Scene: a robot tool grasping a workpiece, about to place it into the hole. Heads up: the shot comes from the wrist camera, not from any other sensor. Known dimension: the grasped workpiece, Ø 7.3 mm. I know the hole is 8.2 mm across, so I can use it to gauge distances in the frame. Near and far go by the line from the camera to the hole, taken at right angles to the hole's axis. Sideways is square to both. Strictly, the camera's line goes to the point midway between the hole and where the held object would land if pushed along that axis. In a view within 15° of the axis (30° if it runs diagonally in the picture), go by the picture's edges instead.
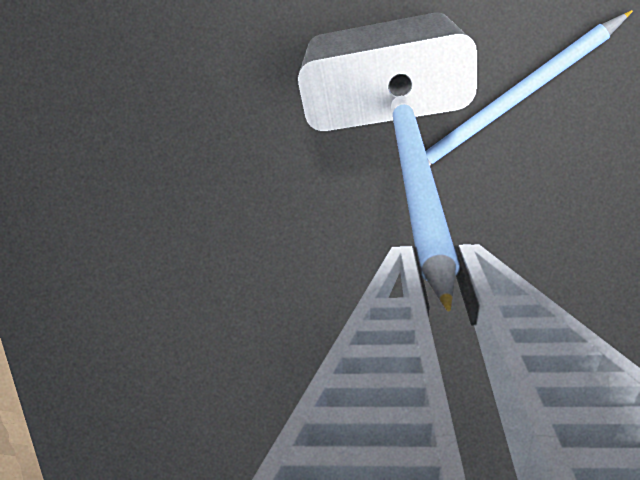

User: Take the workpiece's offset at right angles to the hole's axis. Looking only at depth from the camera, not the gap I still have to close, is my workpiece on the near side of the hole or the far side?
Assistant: It's on the far side.

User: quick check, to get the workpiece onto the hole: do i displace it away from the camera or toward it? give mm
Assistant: toward the camera, 6 mm
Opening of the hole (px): (400, 85)
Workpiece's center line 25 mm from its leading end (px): (406, 128)
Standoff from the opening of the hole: 3 mm

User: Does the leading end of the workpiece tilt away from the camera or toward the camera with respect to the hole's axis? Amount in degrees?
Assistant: 2 degrees away

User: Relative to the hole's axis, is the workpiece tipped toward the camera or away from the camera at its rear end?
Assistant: Toward
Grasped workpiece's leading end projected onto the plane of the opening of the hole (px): (400, 101)
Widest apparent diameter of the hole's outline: 24 px
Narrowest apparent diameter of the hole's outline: 22 px
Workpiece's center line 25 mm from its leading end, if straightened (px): (408, 130)
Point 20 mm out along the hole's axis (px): (405, 103)
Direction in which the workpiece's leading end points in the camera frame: [0.08, -0.55, 0.83]

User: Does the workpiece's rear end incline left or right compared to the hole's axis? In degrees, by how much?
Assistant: 1 degree left
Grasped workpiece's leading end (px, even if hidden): (400, 104)
